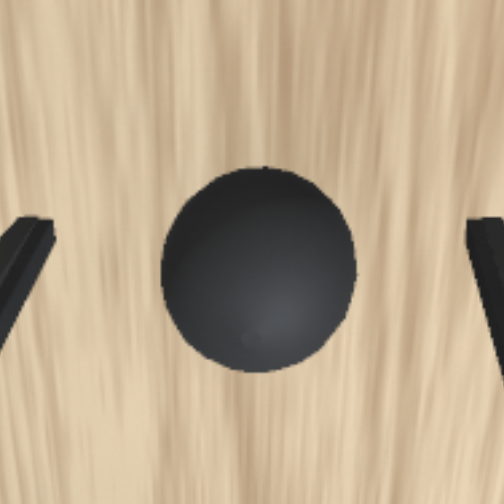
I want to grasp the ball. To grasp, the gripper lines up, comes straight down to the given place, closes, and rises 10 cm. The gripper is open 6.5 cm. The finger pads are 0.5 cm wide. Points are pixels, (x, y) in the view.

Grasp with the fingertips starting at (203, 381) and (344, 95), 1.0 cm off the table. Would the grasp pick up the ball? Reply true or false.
true
